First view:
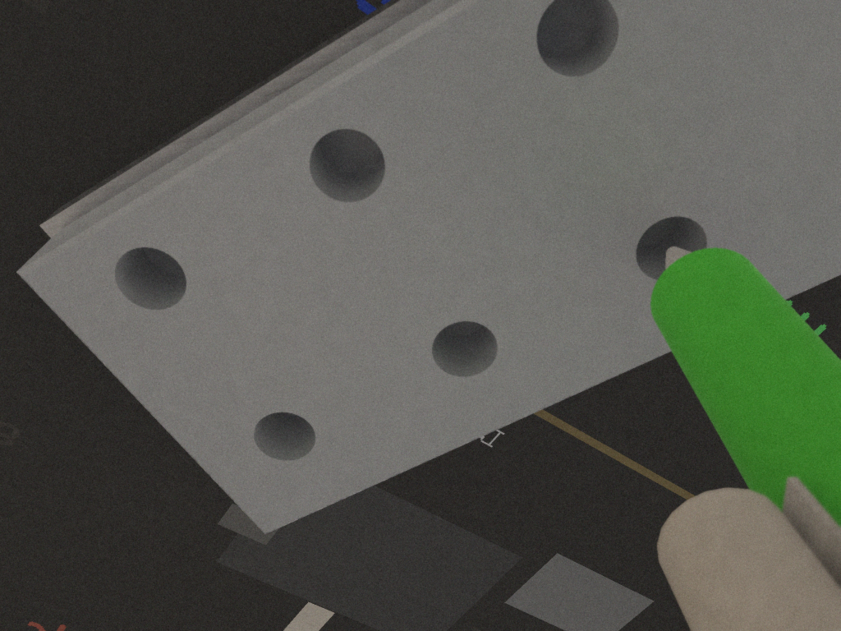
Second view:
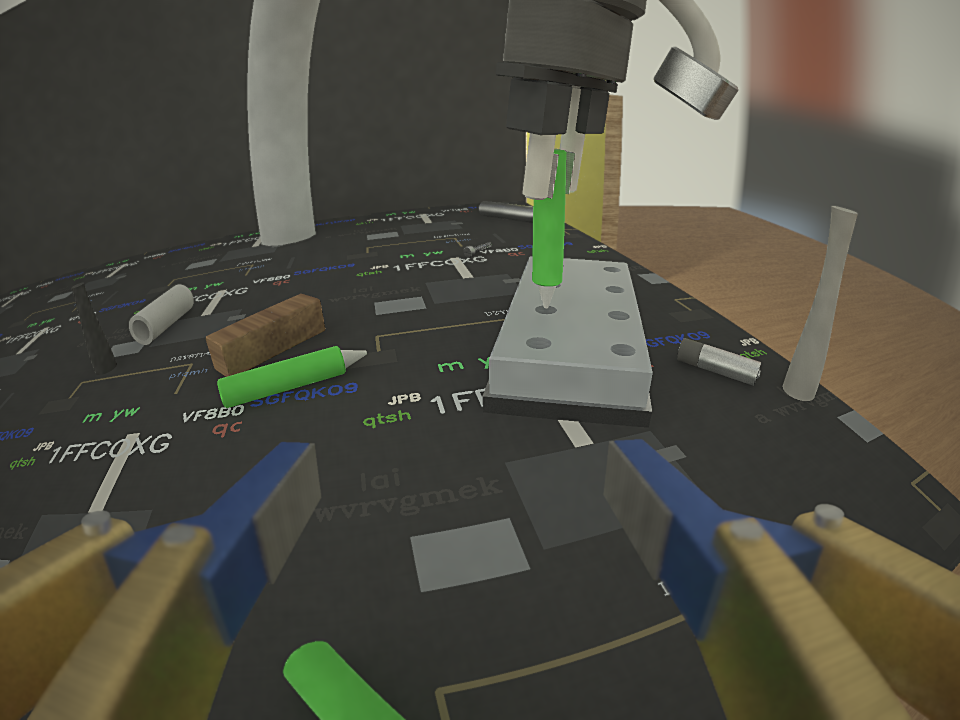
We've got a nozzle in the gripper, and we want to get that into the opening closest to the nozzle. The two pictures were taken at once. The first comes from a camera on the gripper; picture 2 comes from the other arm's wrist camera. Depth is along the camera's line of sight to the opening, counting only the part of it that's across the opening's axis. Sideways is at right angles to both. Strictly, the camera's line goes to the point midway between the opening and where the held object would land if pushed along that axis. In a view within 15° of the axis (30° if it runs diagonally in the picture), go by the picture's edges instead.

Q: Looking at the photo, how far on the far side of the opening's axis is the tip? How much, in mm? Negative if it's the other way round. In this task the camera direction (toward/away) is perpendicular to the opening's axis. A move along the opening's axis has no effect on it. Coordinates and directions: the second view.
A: 0

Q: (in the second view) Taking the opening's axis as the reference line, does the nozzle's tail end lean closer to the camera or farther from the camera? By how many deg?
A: farther, 1°
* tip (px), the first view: x=672, y=252
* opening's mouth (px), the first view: x=671, y=249
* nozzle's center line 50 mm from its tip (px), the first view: x=804, y=434
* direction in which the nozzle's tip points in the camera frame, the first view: [-0.01, -0.50, 0.87]
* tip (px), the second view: x=546, y=307
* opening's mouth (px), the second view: x=545, y=309
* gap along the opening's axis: 1 mm
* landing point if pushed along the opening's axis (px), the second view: x=546, y=309
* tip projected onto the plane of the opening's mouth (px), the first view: x=670, y=249
